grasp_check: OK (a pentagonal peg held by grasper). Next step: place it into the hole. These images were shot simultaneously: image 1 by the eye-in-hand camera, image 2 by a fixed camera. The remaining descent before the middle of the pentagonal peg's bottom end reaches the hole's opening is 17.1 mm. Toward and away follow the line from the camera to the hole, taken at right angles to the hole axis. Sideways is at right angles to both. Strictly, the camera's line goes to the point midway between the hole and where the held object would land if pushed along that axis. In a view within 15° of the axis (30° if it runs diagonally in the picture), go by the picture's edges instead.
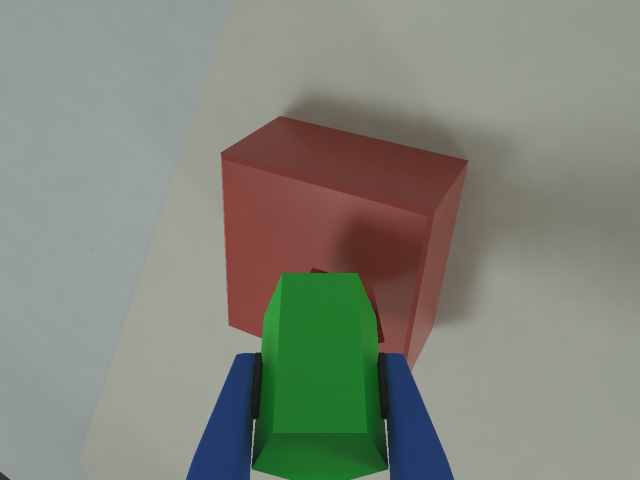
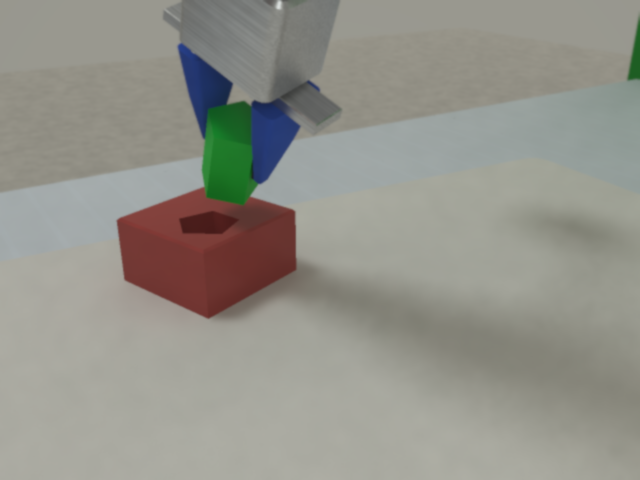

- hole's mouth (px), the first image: (338, 312)
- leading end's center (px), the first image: (320, 304)
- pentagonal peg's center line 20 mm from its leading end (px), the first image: (320, 371)
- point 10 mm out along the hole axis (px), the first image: (324, 331)
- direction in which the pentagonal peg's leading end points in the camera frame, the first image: [0.00, -0.72, 0.69]
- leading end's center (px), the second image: (229, 182)
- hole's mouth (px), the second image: (207, 222)
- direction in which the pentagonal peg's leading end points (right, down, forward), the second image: [-0.21, 0.60, 0.77]
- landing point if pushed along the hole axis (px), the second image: (231, 214)
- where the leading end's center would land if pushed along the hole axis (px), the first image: (346, 271)
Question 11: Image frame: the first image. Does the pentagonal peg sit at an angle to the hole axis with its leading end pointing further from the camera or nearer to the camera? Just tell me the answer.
nearer
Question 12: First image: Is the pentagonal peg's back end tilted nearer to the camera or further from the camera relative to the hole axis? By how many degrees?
2 degrees further
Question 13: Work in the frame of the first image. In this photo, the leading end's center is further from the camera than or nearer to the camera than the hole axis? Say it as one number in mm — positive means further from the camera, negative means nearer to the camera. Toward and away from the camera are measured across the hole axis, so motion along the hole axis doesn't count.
-14.7
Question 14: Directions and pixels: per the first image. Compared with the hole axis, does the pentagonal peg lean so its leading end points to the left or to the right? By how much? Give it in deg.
30 degrees left
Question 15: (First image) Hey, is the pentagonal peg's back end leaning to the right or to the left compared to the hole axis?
right
